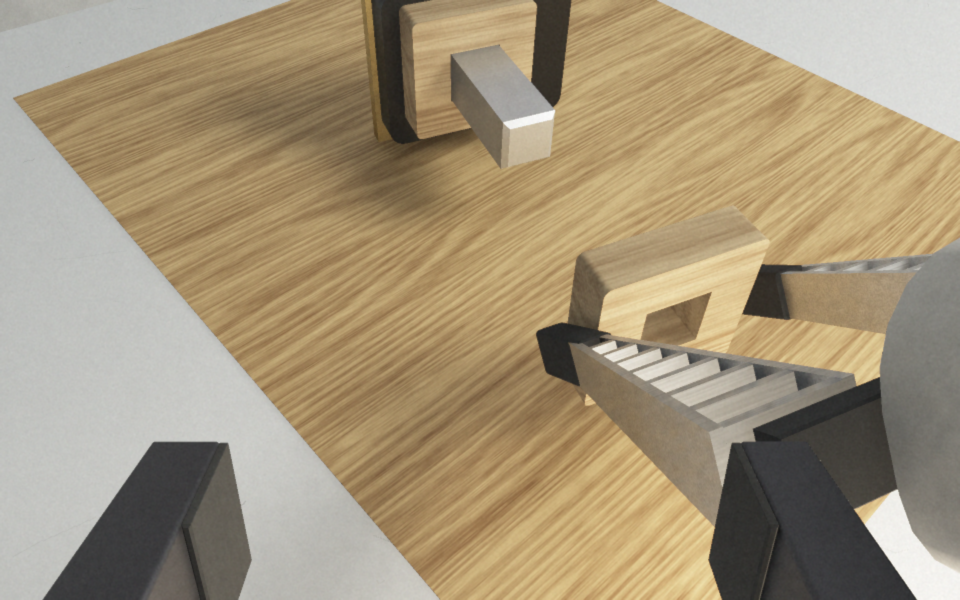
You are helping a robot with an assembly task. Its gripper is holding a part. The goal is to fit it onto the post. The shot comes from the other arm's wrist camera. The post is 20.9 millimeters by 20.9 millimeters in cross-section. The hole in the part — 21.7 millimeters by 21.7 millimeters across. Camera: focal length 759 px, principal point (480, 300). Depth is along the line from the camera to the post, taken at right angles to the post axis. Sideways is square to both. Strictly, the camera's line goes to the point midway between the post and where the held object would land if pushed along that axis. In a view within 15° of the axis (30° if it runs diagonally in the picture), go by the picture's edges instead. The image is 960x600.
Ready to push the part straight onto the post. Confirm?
Yes. It's lined up and straight, so guide it straight on.
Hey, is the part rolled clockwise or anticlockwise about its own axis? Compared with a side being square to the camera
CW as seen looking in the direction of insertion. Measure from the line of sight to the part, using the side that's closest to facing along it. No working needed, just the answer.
Clockwise
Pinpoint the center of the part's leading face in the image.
(644, 291)
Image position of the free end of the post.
(529, 143)
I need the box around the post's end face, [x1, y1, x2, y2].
[508, 119, 552, 166]
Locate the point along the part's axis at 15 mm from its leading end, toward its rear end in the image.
(671, 325)
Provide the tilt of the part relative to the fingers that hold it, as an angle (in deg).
42.1°
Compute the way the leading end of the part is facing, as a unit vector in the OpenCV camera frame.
[-0.39, -0.68, 0.61]
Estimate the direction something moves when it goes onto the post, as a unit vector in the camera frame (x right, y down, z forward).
[-0.39, -0.68, 0.61]
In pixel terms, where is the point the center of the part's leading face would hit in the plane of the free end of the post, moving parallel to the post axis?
(529, 143)
